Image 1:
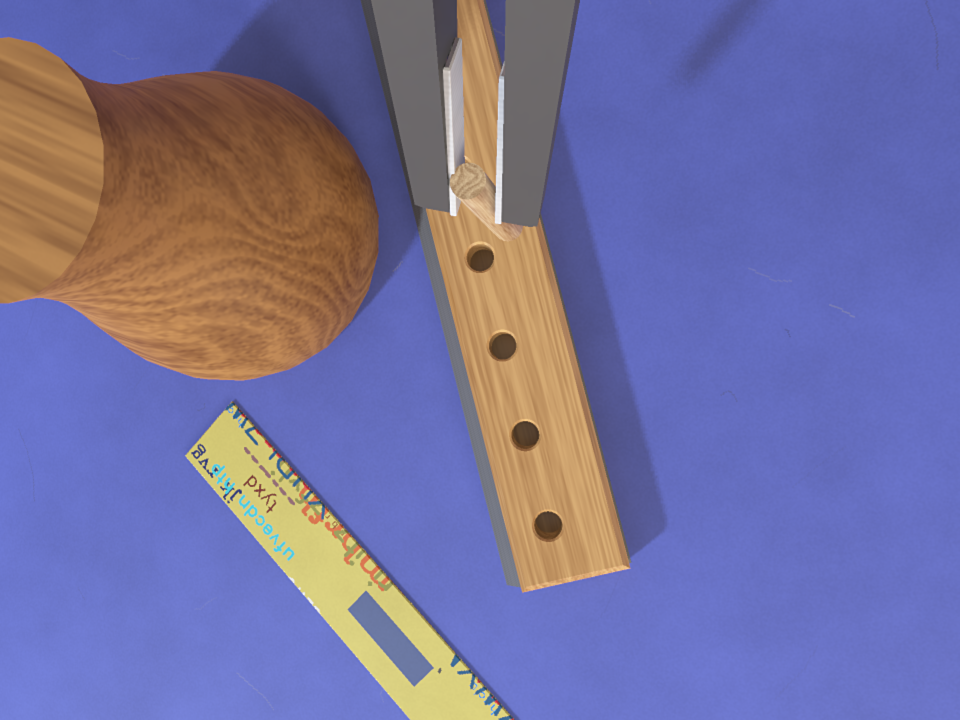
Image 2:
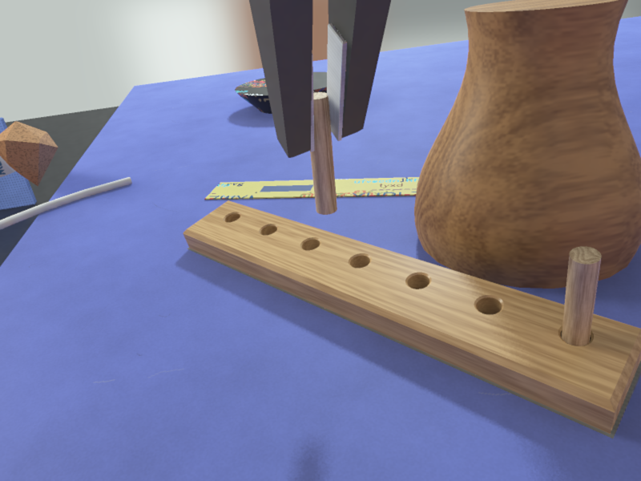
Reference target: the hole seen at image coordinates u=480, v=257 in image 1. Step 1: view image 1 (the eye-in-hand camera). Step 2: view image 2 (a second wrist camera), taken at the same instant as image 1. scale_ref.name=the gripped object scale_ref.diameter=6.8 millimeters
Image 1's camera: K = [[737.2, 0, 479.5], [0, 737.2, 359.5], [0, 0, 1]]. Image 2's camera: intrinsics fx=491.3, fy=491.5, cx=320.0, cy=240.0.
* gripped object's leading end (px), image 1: (508, 226)
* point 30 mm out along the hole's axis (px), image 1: (466, 235)
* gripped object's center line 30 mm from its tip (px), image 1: (476, 190)
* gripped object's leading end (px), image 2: (326, 209)
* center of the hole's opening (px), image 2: (359, 260)
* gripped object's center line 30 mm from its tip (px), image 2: (318, 117)
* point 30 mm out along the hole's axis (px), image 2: (344, 189)
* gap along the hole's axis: 28 mm
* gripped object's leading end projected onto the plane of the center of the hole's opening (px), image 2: (343, 276)
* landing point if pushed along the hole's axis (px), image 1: (515, 248)
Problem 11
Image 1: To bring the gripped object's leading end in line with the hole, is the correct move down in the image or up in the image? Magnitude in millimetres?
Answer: down, 2 mm
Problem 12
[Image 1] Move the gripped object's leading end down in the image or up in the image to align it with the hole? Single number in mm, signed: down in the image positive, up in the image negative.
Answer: 2
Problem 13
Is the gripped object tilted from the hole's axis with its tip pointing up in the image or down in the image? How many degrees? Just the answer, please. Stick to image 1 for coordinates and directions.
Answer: down, 1°
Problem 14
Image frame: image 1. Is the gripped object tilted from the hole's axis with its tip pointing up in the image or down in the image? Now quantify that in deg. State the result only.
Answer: down, 1°
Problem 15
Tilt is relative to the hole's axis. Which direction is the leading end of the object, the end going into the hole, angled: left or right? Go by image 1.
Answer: right
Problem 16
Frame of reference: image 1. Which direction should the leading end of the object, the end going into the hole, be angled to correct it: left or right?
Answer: left
